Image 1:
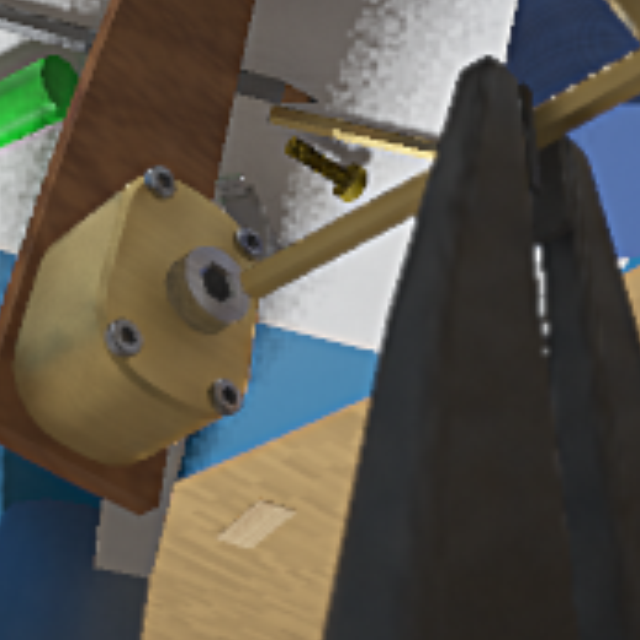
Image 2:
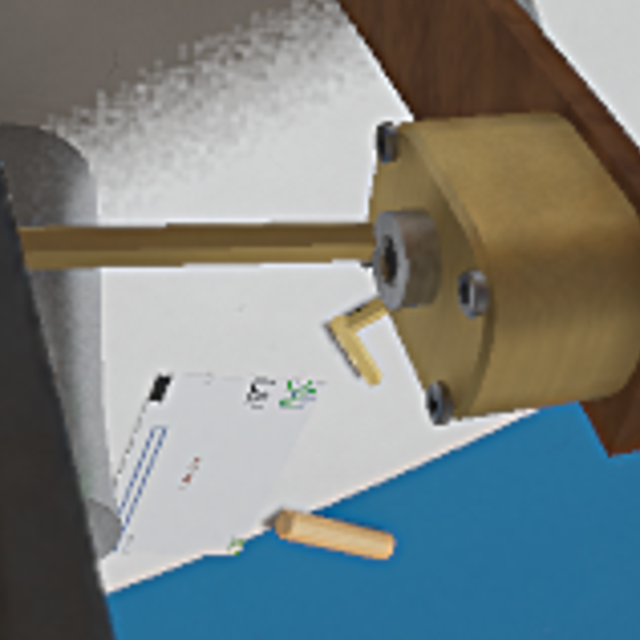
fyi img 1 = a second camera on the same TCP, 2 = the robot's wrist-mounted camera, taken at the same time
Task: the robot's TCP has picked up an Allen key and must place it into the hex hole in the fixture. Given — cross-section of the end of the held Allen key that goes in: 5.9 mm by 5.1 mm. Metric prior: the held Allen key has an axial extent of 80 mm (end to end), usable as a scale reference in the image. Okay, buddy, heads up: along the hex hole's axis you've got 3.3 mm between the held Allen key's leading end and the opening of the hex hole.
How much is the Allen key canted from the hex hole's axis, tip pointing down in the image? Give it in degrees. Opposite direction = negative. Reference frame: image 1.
-3
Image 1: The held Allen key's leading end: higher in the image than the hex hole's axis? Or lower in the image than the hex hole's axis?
lower
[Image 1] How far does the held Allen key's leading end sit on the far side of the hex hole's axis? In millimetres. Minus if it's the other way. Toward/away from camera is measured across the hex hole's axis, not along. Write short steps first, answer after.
Image 1: tip at (250, 285), hex hole at (218, 283)
Image 2: tip at (369, 240), hex hole at (388, 260)
Let g be the gap along the axis, d the offset away from image 1's camera, and s the offset downward in image 1
s ≈ 3.0 mm
In image 1 it looks 4.1 mm out along the axis: 0.76 g + 0.65 d - 0.01 s = 4.1
In image 2 it looks -3.0 mm across the axis (down is positive): -0.98 d - 0.21 s = -3.0
Solving: g = 3.4 mm, d = 2.4 mm
So: 2.4
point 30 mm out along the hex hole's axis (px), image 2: (177, 281)
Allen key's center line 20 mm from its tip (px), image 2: (229, 243)
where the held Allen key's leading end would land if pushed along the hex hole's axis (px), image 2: (392, 237)
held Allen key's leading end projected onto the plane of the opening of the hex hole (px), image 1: (236, 293)
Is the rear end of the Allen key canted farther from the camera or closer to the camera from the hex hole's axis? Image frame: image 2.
closer
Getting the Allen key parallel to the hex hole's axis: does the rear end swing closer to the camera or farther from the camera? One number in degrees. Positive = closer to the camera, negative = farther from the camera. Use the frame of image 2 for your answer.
-2
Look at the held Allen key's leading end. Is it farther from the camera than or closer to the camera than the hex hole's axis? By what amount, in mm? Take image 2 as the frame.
2.4 mm closer
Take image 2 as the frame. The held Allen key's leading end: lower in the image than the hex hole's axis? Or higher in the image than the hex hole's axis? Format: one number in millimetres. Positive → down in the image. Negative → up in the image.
-3.0
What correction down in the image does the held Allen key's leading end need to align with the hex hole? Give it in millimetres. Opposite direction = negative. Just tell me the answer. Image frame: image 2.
3.0
